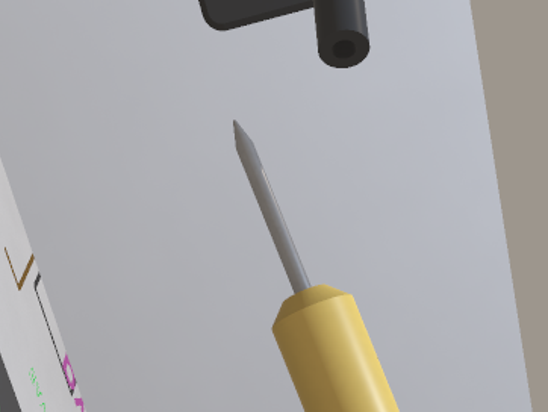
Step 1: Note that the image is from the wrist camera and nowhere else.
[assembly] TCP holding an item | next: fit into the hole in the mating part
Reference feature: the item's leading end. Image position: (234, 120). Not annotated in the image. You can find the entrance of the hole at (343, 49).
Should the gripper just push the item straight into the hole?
Not yet. Tilt the item's tail end 17° left and 24° toward the camera, pivoting on its tip. Move the item 11.6 mm right and 0.5 mm toward the camera. Then push it straight in.
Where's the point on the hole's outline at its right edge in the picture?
(356, 48)
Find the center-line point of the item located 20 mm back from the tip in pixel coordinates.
(309, 306)
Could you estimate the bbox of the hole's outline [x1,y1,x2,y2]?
[331, 40, 356, 58]
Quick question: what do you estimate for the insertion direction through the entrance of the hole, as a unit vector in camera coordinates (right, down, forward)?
[-0.08, -0.91, 0.41]
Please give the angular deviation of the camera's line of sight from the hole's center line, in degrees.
46
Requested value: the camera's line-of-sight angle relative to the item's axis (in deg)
73
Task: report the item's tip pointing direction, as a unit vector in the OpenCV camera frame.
[-0.37, -0.93, 0.01]
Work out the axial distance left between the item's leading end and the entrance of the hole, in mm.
7.4
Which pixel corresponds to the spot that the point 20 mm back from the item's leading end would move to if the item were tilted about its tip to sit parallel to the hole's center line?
(245, 287)
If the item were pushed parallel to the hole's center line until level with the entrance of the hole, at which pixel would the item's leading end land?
(230, 63)
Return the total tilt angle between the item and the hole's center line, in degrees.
29
